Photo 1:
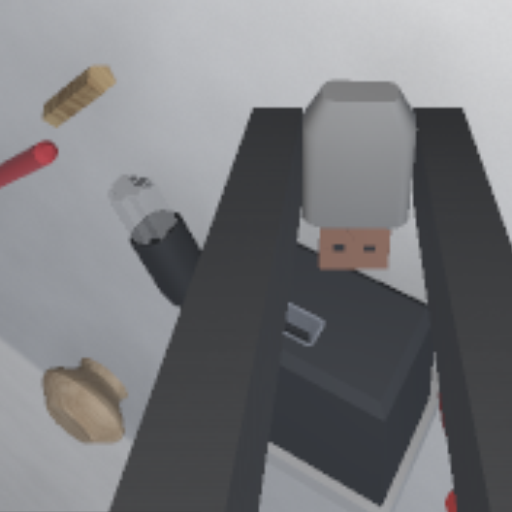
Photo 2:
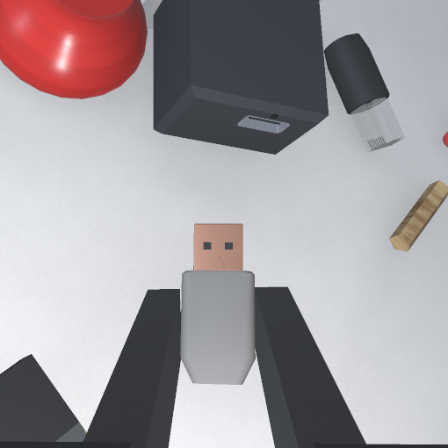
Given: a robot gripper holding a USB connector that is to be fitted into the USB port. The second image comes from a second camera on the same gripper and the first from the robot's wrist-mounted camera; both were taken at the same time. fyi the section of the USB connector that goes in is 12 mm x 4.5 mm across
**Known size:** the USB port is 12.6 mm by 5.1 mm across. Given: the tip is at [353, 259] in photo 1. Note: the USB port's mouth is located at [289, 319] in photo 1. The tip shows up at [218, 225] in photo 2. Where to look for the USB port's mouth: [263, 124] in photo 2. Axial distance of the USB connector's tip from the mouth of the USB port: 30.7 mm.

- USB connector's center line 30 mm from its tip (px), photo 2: [217, 346]
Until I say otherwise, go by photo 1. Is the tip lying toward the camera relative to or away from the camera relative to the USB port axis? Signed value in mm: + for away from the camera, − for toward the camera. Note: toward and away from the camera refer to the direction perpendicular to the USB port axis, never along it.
-8
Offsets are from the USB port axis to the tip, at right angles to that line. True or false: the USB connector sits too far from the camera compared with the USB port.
False
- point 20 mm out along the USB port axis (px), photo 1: [284, 261]
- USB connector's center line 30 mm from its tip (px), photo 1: [359, 134]
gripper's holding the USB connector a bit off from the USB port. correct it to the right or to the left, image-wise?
to the left
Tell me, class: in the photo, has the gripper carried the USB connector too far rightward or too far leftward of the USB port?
It has carried it too far rightward.
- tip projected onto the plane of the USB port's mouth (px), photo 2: [215, 115]
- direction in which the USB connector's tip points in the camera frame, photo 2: [0.03, -0.98, 0.20]
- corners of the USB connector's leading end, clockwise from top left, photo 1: [319, 247], [387, 249], [387, 270], [318, 269]
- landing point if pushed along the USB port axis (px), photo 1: [353, 351]
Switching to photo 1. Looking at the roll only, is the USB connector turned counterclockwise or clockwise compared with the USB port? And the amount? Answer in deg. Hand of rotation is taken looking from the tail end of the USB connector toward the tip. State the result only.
counterclockwise, 28°
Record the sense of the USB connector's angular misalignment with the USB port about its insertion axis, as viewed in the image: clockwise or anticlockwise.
anticlockwise
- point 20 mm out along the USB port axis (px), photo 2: [267, 193]
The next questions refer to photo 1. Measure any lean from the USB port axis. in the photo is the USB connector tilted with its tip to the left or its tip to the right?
left
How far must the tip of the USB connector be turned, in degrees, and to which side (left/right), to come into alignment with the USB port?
2 degrees, right
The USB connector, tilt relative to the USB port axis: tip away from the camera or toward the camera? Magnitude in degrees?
toward, 4°
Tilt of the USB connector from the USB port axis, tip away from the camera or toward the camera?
toward
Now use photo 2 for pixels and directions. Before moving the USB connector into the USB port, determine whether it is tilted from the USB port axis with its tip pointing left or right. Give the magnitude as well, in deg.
right, 2°
